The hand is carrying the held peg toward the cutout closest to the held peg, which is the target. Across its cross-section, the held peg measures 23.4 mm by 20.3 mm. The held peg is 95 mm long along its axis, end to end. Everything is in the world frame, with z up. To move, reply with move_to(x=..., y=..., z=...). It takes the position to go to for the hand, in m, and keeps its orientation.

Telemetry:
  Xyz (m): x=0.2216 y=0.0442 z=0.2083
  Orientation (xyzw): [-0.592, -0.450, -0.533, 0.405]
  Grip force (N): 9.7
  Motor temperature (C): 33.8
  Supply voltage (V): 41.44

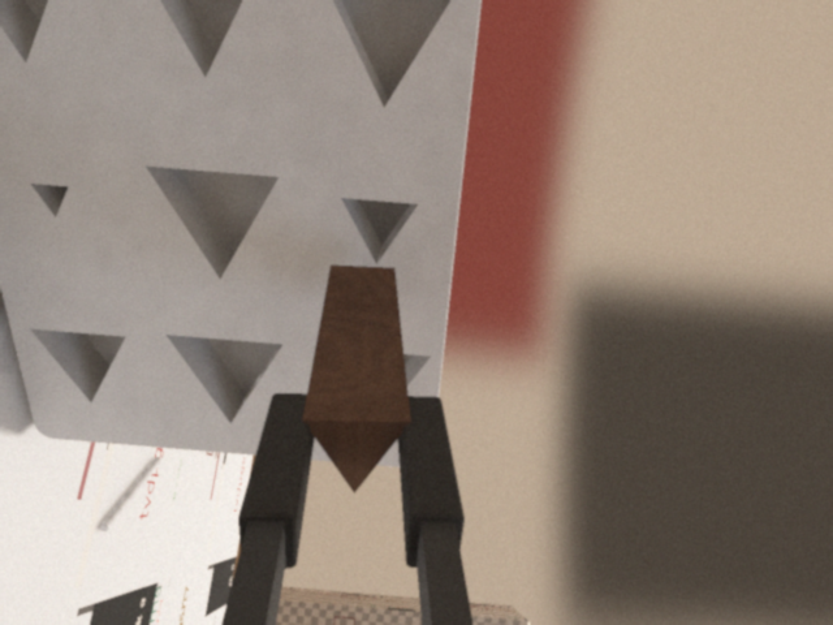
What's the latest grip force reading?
9.7 N
